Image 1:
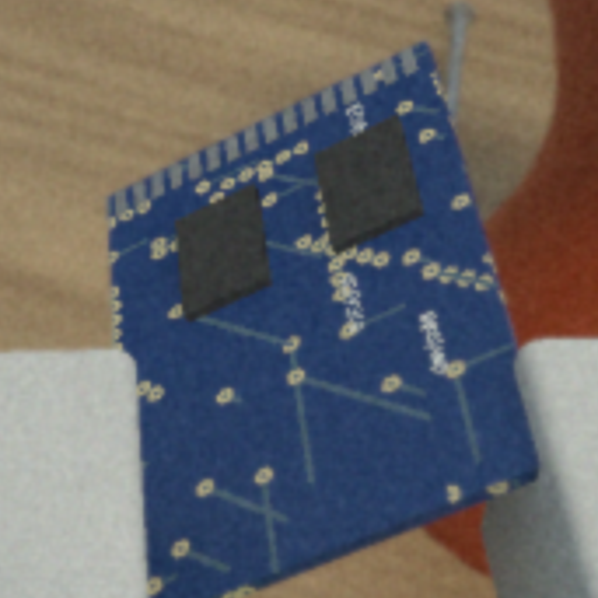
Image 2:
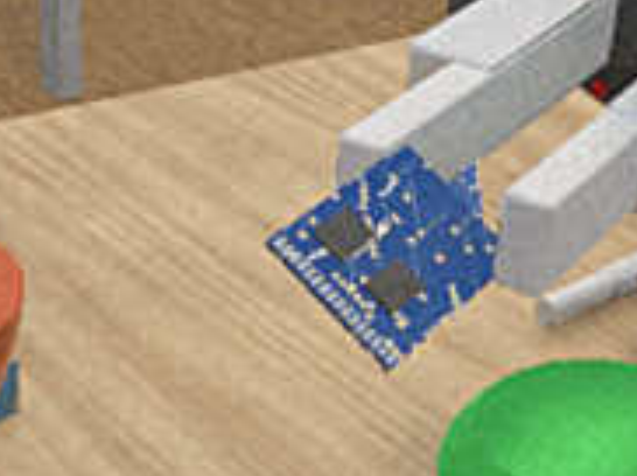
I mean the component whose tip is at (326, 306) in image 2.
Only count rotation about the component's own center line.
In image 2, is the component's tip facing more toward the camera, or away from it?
Toward
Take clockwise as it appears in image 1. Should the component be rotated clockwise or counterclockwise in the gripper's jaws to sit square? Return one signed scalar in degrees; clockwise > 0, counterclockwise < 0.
31
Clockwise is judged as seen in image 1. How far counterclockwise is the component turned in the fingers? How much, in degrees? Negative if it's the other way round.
31
